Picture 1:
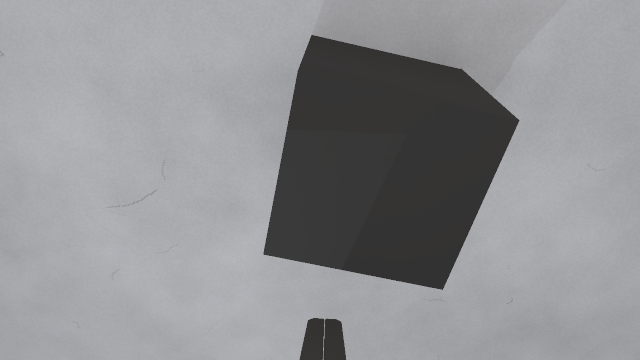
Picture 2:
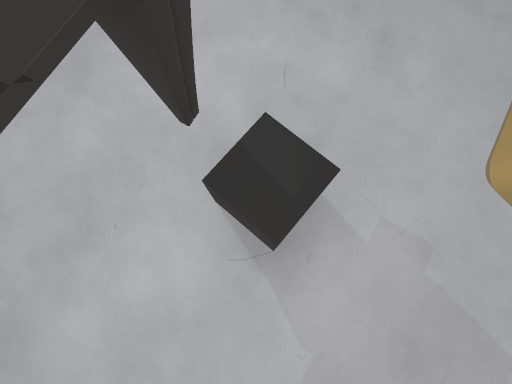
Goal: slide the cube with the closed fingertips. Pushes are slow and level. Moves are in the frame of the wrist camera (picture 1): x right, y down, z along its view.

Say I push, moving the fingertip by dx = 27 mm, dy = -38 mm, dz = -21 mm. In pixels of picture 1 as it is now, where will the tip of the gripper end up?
[416, 220]

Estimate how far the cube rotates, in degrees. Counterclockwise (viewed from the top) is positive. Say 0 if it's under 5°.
21

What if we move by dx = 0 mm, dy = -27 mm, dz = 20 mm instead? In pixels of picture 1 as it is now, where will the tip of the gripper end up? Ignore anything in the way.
[324, 237]

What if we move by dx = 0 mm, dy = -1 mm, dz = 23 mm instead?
[323, 303]

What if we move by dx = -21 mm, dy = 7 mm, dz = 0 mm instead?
[263, 346]
